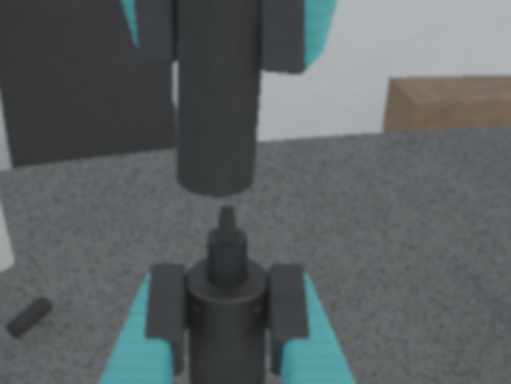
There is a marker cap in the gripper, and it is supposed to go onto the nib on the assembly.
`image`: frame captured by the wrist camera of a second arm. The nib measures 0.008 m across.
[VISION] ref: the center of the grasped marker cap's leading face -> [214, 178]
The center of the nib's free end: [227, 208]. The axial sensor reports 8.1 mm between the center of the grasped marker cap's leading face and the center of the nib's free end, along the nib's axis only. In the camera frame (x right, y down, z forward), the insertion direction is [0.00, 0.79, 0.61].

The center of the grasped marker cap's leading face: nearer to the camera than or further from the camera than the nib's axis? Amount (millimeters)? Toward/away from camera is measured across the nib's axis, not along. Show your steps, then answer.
Leading end at [214, 178], nib at [227, 208]
Gap along the axis ≈ 8.1 mm
Pushed straight on, it lands at [215, 220]
Its miss has a component of 12.2 px nearer to the camera
Scale that way ≈ 2.87 px/mm
Offset = 12.2 / 2.87 = 4.3 mm
Answer: Nearer, 4.3 mm

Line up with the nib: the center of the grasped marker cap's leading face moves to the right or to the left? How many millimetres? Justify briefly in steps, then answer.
Leading end at [214, 178], nib at [227, 208]
Gap along the axis ≈ 8.1 mm
Pushed straight on, it lands at [215, 220]
Its miss has a component of 11.9 px to the left
Scale that way ≈ 5.76 px/mm
Offset = 11.9 / 5.76 = 2.1 mm
Answer: Right, 2.1 mm

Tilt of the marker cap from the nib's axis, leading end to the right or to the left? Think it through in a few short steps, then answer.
Leading end at [214, 178]
20 mm back along its center line: [219, 65]
If it were straight, that would be at [213, 64]
The difference has a component of 6.0 px to the right
At about 6.54 px/mm, that's 6.0 / 6.54 = 0.9 mm
Its rear end leans asin(0.9 / 20) = 3° that way, so its leading end points to the left
Answer: Left

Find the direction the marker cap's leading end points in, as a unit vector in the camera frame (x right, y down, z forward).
[-0.05, 0.78, 0.62]

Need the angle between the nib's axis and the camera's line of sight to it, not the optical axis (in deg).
60°
